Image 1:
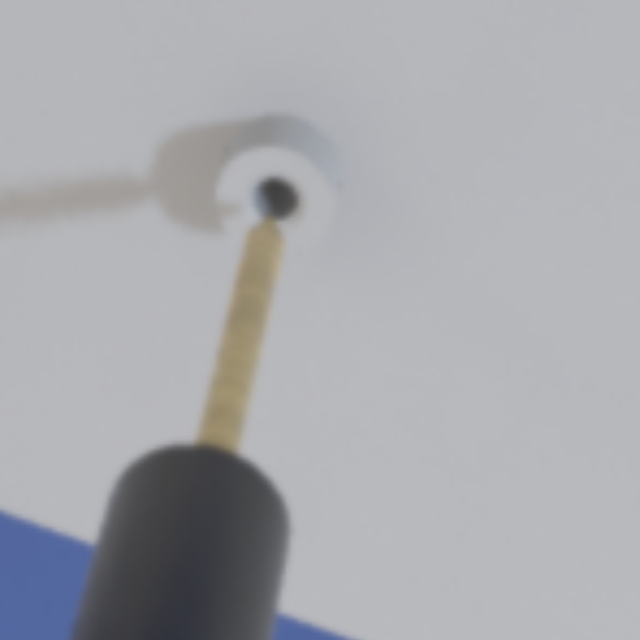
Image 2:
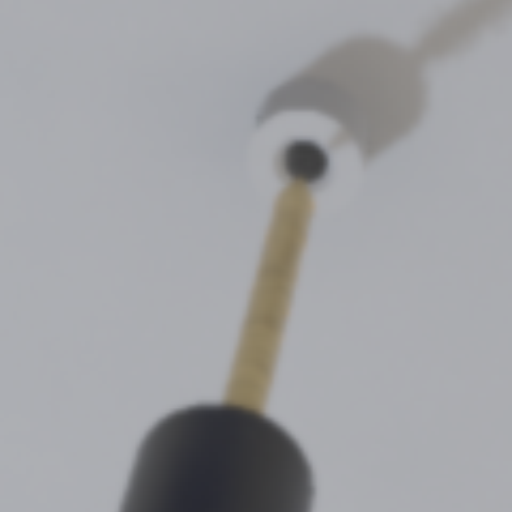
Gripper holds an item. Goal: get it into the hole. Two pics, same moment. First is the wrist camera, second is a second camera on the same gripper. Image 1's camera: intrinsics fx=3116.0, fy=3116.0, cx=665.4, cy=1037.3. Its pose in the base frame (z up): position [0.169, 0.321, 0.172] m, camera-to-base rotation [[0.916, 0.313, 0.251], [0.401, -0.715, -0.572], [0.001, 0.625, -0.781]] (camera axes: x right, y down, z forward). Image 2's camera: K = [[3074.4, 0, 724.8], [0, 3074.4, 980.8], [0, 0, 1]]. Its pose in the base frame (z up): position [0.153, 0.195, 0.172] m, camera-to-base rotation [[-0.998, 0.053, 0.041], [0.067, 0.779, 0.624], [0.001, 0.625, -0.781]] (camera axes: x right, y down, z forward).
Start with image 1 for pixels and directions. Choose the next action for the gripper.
It's lined up and straight, so guide it straight in.
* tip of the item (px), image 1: (270, 217)
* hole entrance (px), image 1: (274, 203)
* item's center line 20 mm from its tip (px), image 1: (224, 413)
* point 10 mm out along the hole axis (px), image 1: (252, 294)
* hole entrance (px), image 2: (304, 165)
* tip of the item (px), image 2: (301, 178)
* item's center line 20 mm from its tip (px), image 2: (251, 373)
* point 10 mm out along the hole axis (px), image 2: (281, 255)
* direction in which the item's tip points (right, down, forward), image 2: [0.00, -0.62, 0.78]
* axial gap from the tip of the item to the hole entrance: 1.6 mm
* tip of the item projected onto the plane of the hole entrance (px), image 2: (304, 165)
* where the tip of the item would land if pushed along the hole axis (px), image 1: (274, 203)

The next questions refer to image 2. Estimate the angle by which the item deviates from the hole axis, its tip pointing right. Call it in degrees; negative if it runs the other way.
0

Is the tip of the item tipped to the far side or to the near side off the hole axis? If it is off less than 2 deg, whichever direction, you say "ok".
ok
